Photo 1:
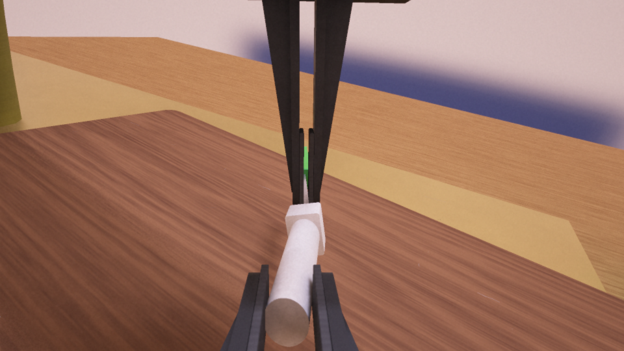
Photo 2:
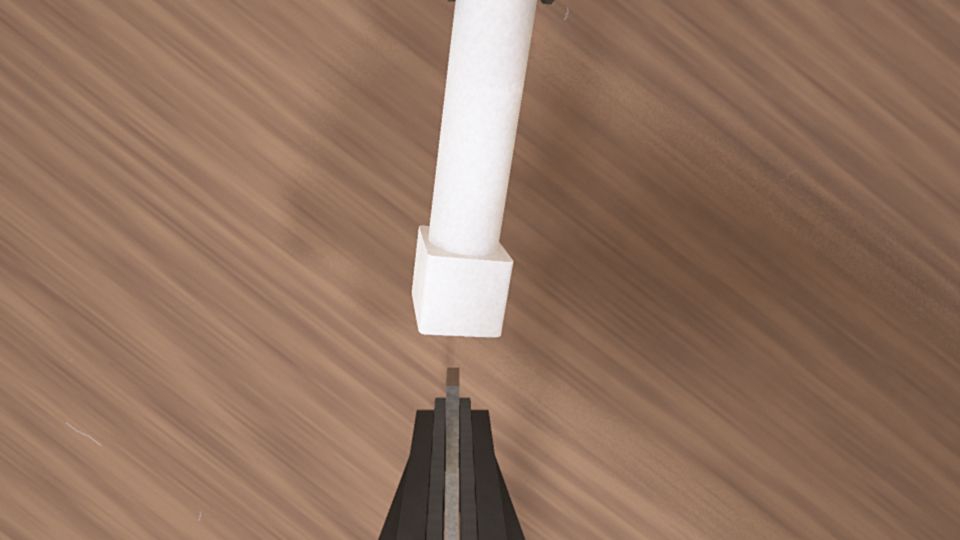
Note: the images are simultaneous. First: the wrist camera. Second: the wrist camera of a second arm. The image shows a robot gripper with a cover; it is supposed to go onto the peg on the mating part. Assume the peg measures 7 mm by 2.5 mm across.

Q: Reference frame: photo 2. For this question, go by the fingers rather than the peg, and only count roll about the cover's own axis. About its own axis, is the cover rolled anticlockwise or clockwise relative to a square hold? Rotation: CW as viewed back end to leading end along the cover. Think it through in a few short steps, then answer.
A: Across its leading end, its midline runs from [414, 311] to [490, 316]
Square in the fingers, that would run from [414, 309] to [491, 318]
So it's rolled about 9° anticlockwise
Final answer: Anticlockwise
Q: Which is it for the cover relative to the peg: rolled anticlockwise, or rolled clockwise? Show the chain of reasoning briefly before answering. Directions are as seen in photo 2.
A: Across its leading end, its midline runs from [414, 311] to [490, 316]
Matched to the peg, that would run from [414, 309] to [491, 318]
So it's rolled about 9° anticlockwise
Final answer: Anticlockwise
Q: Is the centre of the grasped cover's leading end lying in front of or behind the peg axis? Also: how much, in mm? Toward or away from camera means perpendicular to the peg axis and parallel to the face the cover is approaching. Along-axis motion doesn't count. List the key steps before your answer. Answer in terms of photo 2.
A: Photo 2: leading end at [453, 314], peg at [452, 376]
Photo 1: leading end at [307, 223], peg at [306, 212]
Let g be the gap along the axis, d the offset away from photo 2's camera, and s the offset to the right in photo 2
s ≈ 0.0 mm
In photo 2 it looks 11.1 mm out along the axis: 0.87 g + 0.49 d = 11.1
In photo 1 it looks 4.6 mm out along the axis: 0.36 g + 0.93 d - 0.09 s = 4.6
Solving: g = 12.8 mm, d = 0.0 mm
Final answer: 0.0 mm
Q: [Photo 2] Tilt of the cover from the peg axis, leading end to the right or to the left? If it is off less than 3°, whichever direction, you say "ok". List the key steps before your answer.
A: Leading end at [453, 314]
50 mm back along its center line: [494, 13]
If it were straight, that would be at [455, 10]
The difference has a component of 39.1 px to the right
At about 6.57 px/mm, that's 39.1 / 6.57 = 6.0 mm
Its back end leans asin(6.0 / 50) = 7° that way, so its leading end points to the left
Final answer: Left
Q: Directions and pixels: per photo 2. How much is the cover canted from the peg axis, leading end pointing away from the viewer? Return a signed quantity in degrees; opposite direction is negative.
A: 0
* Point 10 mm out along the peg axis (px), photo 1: [307, 220]
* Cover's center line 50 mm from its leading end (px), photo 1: [294, 284]
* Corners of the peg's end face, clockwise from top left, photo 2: [446, 367], [459, 367], [459, 386], [445, 385]
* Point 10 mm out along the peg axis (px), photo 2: [453, 327]
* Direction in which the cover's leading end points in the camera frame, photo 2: [-0.14, 0.94, 0.32]
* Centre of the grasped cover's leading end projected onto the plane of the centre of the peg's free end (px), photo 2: [452, 376]
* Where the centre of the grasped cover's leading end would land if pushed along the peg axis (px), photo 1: [306, 212]
